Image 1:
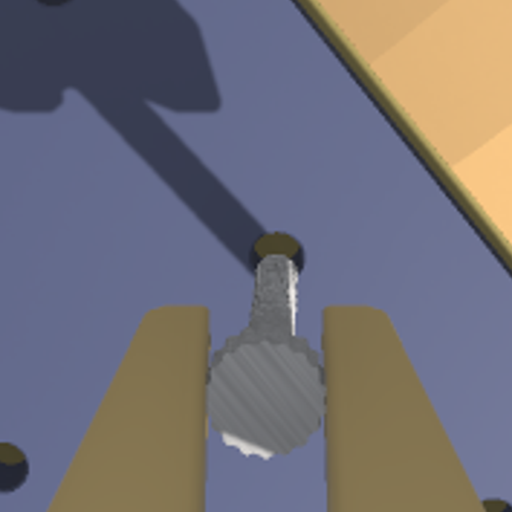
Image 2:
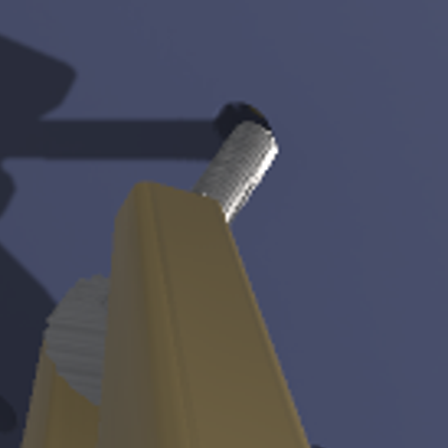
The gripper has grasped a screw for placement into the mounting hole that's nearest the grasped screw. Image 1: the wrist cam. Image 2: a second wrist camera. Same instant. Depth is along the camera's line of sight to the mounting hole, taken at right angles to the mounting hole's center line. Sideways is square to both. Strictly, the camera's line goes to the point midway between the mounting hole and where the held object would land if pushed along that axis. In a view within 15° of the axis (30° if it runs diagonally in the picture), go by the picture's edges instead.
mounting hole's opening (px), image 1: (277, 257)
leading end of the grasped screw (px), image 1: (276, 273)
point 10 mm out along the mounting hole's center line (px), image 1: (277, 296)
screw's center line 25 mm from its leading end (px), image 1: (265, 392)
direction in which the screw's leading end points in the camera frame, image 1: [0.04, -0.14, 0.99]
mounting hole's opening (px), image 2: (242, 129)
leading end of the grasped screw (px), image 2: (255, 142)
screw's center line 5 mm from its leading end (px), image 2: (230, 178)
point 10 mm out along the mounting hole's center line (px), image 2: (189, 198)
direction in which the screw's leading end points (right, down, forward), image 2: [0.45, -0.41, 0.80]
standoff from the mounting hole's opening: 0 mm
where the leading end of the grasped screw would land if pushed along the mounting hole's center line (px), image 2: (256, 140)
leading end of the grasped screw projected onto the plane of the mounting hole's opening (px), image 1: (276, 272)
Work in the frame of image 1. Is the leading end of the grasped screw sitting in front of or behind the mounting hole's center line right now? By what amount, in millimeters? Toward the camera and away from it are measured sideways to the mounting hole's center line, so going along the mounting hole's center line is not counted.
behind, 1 mm
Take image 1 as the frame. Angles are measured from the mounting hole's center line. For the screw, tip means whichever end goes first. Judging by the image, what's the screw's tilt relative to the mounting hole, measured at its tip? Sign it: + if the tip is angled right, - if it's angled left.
2°
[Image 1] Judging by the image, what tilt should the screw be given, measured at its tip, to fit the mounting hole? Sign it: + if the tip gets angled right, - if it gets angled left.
-2°
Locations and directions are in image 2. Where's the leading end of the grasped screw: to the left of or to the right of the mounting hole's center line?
right
